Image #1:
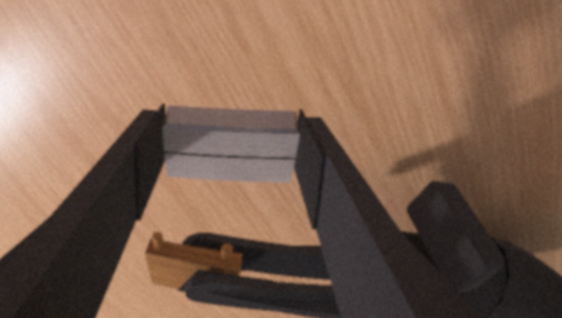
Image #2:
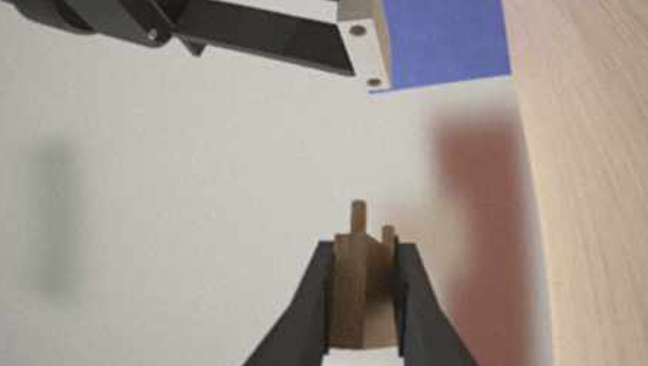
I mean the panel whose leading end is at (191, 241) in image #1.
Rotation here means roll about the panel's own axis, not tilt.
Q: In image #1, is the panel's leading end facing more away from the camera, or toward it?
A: toward
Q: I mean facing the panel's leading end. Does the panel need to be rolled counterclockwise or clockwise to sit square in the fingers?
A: counterclockwise
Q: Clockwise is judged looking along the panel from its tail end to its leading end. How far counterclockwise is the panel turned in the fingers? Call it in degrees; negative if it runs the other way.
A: 19
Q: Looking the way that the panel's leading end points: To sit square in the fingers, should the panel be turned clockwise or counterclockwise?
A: clockwise
